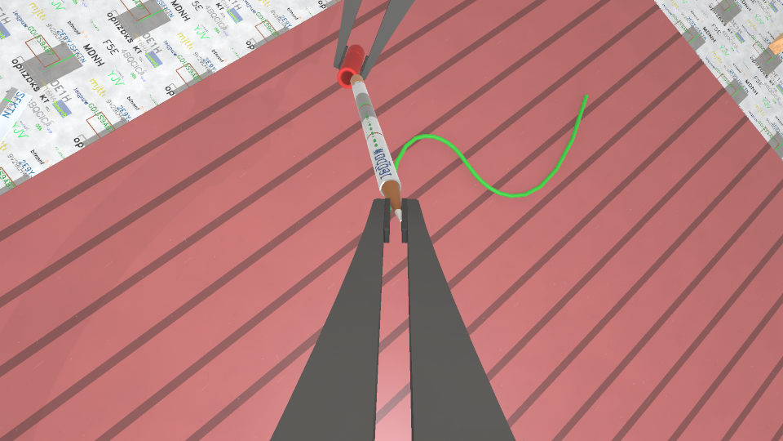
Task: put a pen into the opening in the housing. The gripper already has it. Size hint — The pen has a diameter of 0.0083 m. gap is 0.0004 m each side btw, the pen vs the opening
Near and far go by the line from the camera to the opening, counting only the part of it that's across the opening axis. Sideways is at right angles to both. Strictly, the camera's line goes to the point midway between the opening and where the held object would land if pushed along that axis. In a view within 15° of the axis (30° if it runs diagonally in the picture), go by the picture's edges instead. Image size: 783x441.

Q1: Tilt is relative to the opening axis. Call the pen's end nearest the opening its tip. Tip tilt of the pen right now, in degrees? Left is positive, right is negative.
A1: +10.0°
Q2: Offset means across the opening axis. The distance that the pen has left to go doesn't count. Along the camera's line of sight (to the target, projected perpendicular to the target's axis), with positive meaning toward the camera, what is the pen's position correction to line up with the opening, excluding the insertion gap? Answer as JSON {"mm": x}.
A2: {"mm": -6.9}
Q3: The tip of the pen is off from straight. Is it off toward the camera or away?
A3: away
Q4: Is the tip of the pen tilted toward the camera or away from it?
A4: away
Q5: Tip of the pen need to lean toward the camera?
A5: Yes
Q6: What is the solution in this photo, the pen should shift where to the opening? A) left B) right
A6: A
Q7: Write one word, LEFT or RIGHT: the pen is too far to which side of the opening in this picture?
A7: RIGHT
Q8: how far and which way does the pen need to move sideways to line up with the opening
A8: 6.2 mm left
